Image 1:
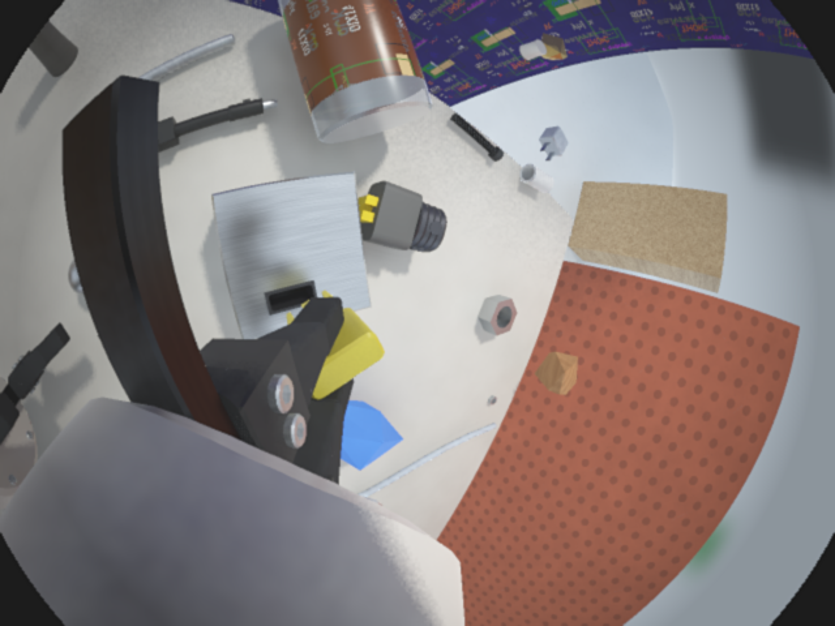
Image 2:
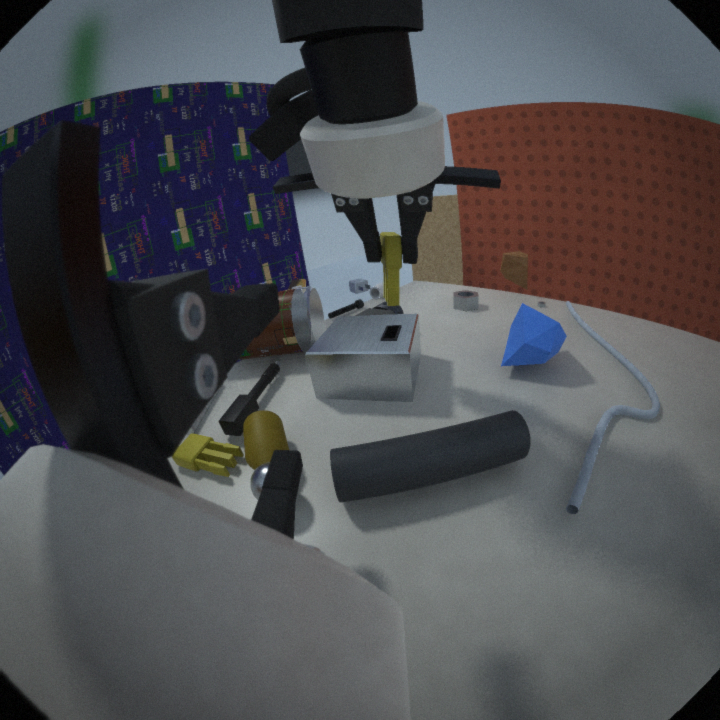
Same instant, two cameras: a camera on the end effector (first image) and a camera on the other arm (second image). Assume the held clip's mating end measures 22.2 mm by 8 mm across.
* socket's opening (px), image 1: [291, 297]
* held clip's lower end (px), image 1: [309, 309]
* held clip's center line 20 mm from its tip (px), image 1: [320, 328]
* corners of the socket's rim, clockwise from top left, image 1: [267, 295], [312, 284], [315, 300], [271, 311]
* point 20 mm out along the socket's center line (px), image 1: [298, 308]
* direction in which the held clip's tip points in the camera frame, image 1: [-0.51, -0.36, 0.78]
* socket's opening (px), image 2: [391, 331]
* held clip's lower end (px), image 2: [391, 301]
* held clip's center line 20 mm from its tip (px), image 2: [390, 274]
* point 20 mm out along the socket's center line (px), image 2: [388, 305]
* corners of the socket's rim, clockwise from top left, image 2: [388, 326], [399, 325], [394, 338], [382, 338]
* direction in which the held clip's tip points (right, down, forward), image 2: [0.05, 0.86, 0.51]
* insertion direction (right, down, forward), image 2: [0.14, 0.88, 0.46]
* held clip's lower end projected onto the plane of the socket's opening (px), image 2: [394, 329]
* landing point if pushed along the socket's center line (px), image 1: [301, 298]
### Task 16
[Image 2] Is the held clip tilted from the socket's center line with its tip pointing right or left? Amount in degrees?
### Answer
6° left
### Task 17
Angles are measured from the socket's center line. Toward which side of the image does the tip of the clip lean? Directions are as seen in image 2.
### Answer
Left
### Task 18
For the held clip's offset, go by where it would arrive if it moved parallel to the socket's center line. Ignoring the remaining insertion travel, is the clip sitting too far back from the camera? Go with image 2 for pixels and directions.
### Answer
Yes.
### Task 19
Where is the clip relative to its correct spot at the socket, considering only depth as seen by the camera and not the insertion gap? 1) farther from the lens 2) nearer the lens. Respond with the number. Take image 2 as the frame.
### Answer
1
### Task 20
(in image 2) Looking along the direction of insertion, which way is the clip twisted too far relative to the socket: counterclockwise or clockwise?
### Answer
counterclockwise
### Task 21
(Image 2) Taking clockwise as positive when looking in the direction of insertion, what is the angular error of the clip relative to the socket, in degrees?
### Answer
-19°
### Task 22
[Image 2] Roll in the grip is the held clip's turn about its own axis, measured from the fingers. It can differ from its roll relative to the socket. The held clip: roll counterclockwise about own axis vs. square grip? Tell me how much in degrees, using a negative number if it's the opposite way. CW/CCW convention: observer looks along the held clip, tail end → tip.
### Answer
20
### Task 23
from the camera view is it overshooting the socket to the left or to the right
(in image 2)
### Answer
to the right
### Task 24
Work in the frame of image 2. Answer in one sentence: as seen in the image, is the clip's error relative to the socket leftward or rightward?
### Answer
Its error is rightward.
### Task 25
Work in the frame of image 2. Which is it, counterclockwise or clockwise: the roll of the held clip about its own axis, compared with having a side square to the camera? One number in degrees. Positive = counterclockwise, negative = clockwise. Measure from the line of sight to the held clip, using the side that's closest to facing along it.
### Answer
10
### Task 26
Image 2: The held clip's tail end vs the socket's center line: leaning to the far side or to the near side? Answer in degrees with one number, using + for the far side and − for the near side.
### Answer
-2
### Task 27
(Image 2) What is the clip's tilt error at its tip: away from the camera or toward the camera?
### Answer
The tip is off by 2° away from the camera.
